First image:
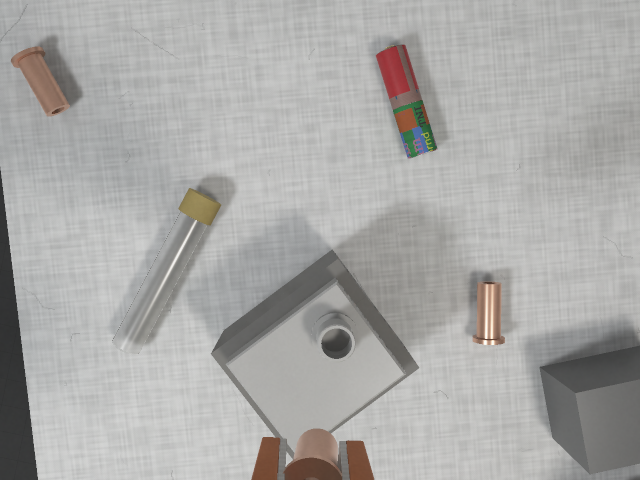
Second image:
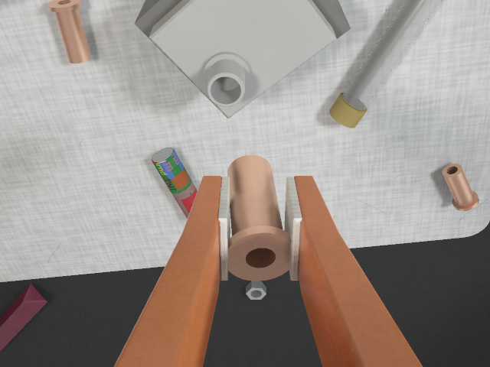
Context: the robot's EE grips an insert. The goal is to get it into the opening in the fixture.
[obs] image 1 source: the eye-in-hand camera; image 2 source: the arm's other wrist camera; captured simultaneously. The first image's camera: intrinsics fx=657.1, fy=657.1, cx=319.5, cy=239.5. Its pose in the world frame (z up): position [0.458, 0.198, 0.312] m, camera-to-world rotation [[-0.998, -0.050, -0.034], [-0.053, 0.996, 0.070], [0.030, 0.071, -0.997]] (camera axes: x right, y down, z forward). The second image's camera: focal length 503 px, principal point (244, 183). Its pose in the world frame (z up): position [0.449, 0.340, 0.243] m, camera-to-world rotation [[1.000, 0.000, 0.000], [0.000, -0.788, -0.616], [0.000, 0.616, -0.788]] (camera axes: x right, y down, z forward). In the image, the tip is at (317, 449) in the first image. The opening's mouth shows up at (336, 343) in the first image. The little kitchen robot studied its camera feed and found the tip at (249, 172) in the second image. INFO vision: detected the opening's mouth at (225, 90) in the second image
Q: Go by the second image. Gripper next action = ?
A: Tilt the insert's tail end 4° left and 3° towards the camera, pivoting on its tip. Shift the insert 7.8 mm left and 13.3 mm away from the camera. Then push it straight in.
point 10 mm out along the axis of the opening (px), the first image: (338, 350)
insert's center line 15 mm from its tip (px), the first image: (314, 470)
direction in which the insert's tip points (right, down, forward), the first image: [0.04, -0.02, 1.00]
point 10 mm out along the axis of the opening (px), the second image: (224, 103)
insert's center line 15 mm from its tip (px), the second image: (255, 214)
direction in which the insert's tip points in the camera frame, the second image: [-0.07, -0.65, 0.75]
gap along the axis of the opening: 68.3 mm
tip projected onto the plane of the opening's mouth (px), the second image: (248, 57)
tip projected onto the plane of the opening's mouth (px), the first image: (312, 377)
